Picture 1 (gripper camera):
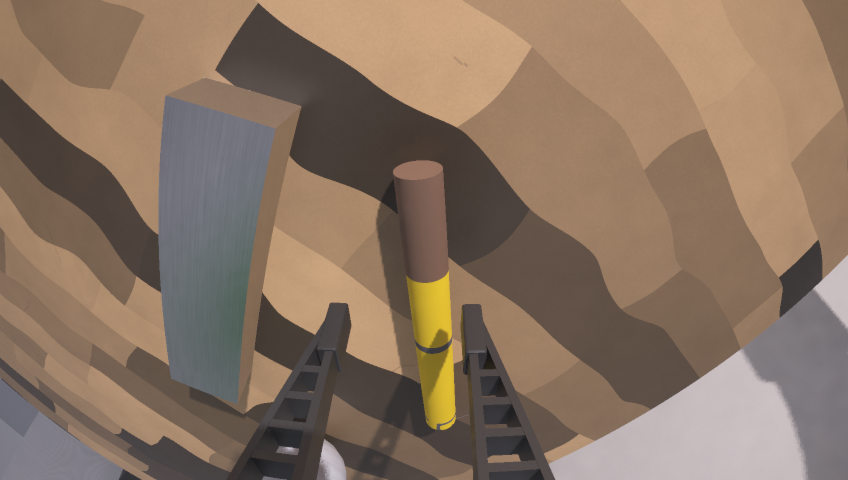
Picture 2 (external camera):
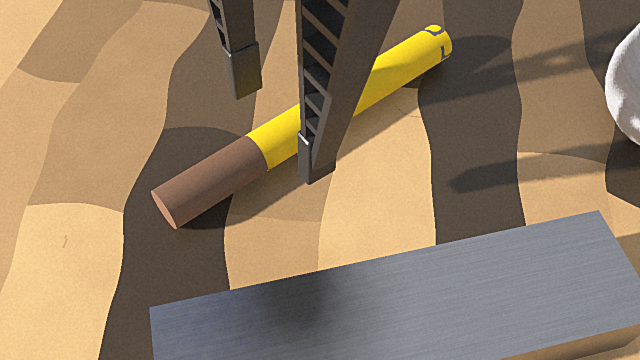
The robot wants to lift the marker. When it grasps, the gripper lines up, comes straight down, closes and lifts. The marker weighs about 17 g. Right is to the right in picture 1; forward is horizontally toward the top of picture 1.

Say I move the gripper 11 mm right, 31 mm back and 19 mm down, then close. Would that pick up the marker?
Yes.

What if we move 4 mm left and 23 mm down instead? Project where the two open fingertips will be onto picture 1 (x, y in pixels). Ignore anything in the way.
(350, 274) and (449, 275)

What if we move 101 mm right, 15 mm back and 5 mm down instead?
(609, 331) and (685, 325)
